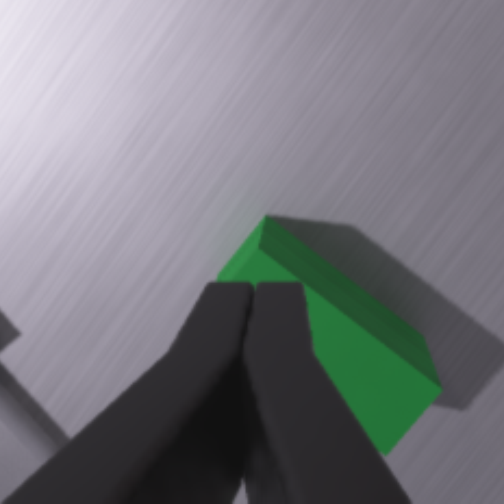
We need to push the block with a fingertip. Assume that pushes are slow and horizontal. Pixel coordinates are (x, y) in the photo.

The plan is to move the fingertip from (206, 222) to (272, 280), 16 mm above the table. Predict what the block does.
It slides along with almost no turn.
